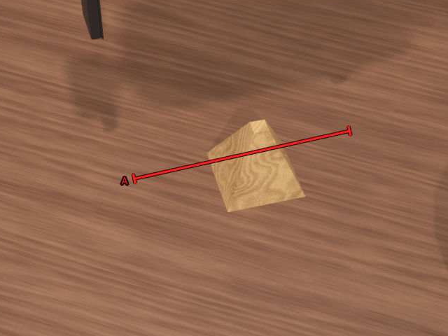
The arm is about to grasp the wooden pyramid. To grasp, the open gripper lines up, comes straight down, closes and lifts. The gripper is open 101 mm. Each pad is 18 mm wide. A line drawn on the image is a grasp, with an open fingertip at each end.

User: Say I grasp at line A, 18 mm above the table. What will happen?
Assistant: It's held firmly, and lifts cleanly.
